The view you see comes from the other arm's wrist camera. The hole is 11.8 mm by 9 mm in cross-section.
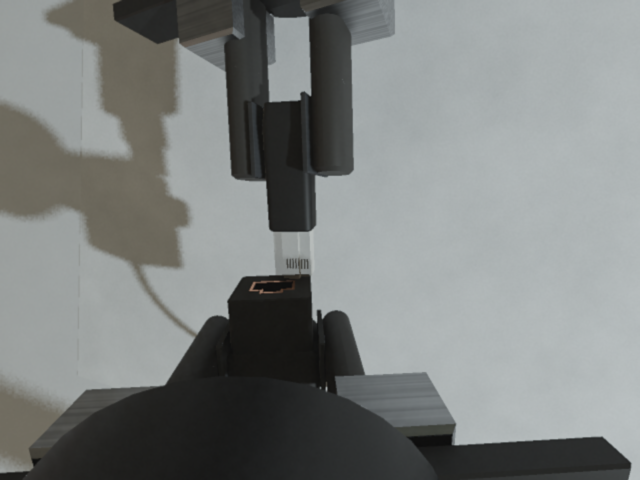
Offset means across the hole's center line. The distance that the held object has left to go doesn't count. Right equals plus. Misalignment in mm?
7.2 mm

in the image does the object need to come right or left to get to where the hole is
left

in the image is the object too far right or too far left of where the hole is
too far right

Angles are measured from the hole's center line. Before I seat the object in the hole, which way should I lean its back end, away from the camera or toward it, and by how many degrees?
Away from the camera, by 2.1 degrees.

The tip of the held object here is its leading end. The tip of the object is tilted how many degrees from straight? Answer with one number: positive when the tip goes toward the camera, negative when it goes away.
-2.1°

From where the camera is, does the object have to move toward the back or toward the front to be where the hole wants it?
front

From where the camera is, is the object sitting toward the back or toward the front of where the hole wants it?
back

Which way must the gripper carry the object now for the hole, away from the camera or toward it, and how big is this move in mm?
Toward the camera, 7.0 mm.

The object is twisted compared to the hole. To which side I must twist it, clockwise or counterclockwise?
Counterclockwise

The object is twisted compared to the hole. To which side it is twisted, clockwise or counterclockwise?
Clockwise

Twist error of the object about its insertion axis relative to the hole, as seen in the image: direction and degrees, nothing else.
clockwise 11.2°
